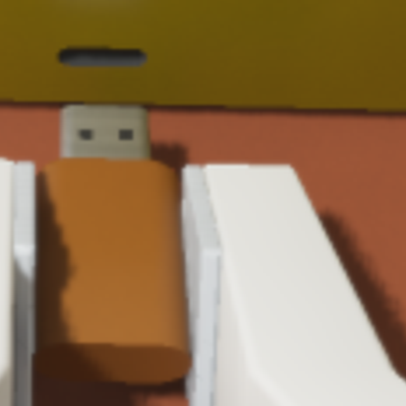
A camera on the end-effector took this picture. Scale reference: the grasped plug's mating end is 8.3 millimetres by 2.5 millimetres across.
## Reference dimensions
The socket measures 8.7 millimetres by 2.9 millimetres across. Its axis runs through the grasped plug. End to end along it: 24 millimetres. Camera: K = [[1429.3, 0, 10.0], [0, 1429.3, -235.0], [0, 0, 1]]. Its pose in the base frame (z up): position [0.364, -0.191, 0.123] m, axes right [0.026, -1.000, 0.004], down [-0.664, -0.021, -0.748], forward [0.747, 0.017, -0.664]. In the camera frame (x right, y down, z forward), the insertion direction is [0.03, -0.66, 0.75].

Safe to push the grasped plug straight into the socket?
Yes. It's lined up and straight, so push it straight in.

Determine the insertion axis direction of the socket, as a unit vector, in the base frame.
[1.00, 0.00, 0.00]

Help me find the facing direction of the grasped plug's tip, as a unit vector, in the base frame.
[1.00, 0.00, 0.00]
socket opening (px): (102, 57)
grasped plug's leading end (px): (104, 111)
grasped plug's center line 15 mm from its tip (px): (108, 260)
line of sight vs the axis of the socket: 53.1°
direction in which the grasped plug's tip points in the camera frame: [0.02, -0.66, 0.75]
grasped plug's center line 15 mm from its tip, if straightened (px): (108, 260)
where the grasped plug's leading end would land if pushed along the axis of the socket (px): (102, 57)
